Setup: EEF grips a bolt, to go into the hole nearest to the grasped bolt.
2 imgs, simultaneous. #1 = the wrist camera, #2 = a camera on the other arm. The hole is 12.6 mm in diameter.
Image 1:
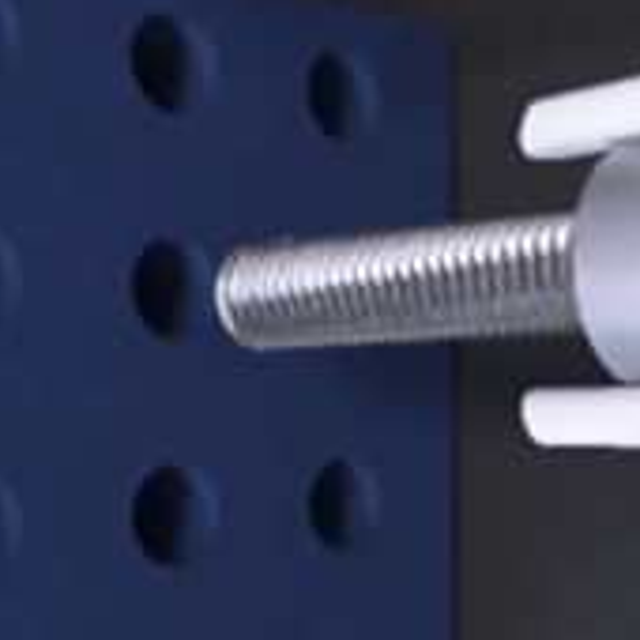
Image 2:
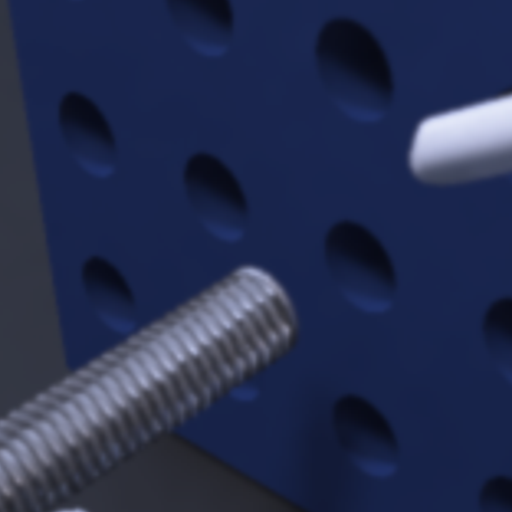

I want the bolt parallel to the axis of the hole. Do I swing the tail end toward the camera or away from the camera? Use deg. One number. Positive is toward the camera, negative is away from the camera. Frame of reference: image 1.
3
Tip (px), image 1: (254, 296)
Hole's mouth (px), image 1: (175, 288)
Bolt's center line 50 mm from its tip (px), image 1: (620, 268)
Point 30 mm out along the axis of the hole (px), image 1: (346, 273)
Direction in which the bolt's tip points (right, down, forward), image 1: [-0.79, 0.01, 0.61]
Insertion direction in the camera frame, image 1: [-0.75, 0.01, 0.66]
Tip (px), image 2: (267, 309)
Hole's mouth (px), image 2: (360, 267)
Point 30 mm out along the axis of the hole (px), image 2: (183, 368)
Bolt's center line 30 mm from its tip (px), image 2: (79, 430)
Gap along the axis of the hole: 15 mm
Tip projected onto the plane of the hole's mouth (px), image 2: (350, 261)
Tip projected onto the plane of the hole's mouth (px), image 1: (174, 302)
